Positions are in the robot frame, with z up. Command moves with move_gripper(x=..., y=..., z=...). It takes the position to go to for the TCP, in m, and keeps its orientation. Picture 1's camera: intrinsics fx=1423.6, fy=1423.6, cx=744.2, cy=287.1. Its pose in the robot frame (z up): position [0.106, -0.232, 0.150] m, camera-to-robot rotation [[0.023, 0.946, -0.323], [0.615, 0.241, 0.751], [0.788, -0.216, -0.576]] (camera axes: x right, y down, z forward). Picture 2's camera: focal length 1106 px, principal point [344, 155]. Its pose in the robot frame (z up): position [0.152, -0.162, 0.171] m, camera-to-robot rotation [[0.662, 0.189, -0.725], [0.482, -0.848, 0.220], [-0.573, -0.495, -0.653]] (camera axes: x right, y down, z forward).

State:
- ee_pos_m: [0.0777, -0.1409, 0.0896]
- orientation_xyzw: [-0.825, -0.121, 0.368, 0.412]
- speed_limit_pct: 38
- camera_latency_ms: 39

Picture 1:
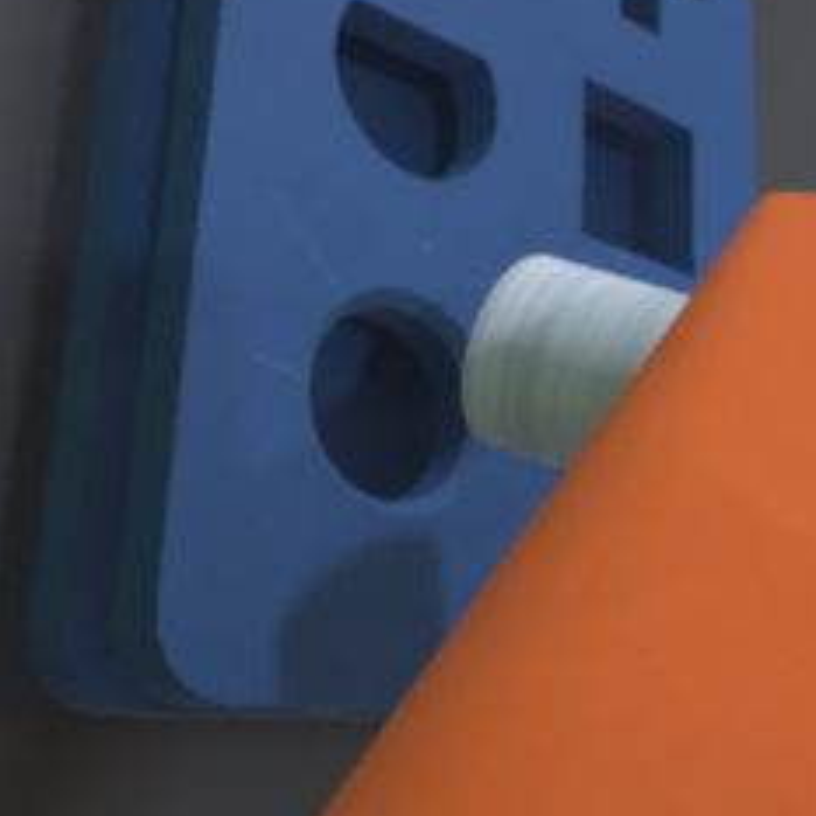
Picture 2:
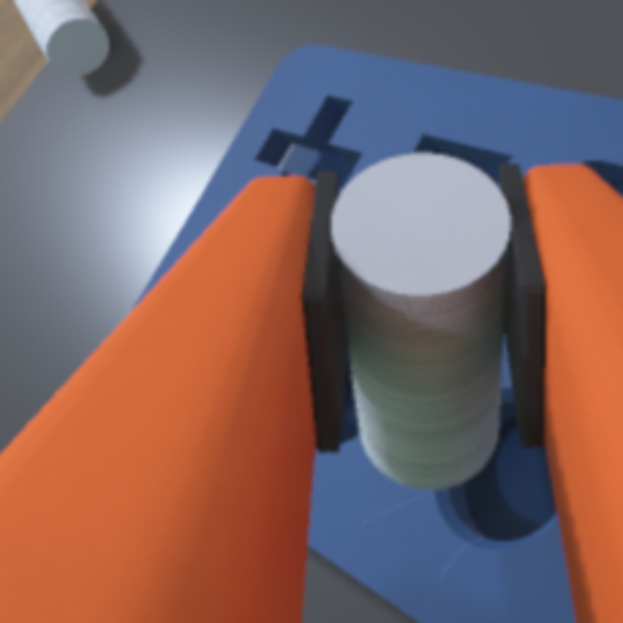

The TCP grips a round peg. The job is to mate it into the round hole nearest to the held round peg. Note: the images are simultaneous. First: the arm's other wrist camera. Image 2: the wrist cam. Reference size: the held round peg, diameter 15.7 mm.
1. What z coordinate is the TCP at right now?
0.0896
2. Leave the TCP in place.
move_gripper(x=0.0777, y=-0.1409, z=0.0896)
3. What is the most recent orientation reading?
[-0.825, -0.121, 0.368, 0.412]
